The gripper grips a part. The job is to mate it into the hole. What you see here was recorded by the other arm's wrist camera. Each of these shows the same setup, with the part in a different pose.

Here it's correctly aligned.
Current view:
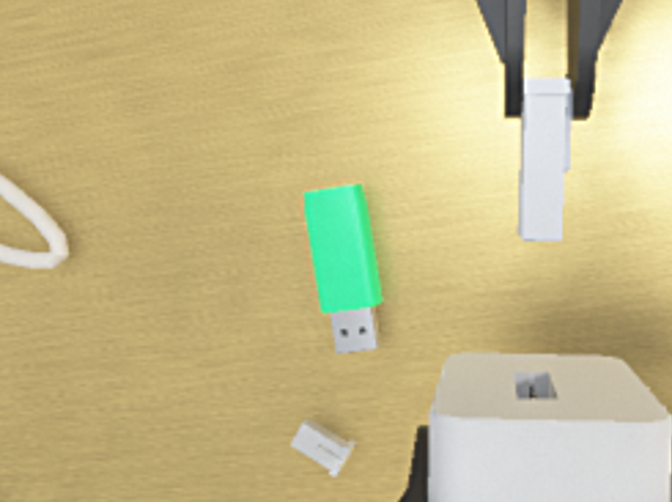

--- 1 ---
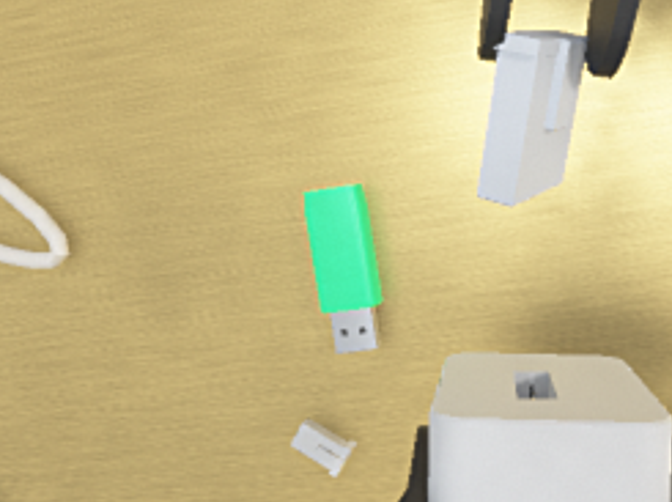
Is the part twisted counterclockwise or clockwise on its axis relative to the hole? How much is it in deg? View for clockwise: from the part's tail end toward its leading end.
25° clockwise
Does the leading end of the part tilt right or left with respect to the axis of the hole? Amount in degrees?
8° left
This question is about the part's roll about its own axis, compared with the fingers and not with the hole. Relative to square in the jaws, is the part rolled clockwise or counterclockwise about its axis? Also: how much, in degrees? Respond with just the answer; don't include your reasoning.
30° clockwise
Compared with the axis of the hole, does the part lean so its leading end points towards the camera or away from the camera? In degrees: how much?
17° away
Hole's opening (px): (534, 384)
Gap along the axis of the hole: 28.7 mm

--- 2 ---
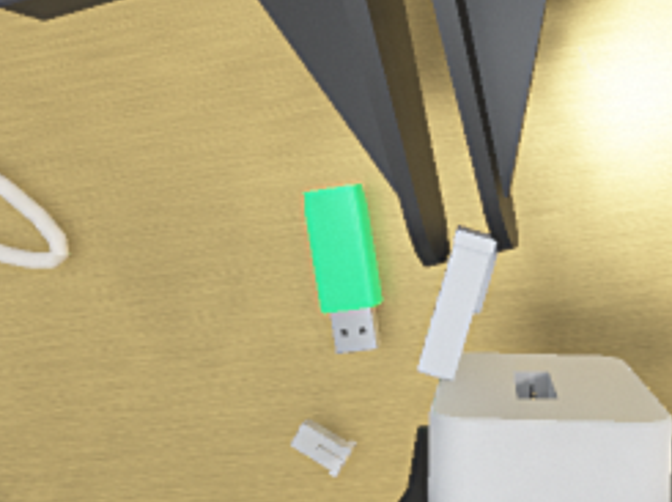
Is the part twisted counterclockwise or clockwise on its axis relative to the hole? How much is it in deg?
2° counterclockwise
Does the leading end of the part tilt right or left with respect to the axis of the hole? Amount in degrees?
15° left
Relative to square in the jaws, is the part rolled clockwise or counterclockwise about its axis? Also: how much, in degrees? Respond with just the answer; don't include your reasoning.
11° counterclockwise
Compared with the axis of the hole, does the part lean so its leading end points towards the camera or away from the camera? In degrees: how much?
0°
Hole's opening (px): (534, 384)
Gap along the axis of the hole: 0.9 mm
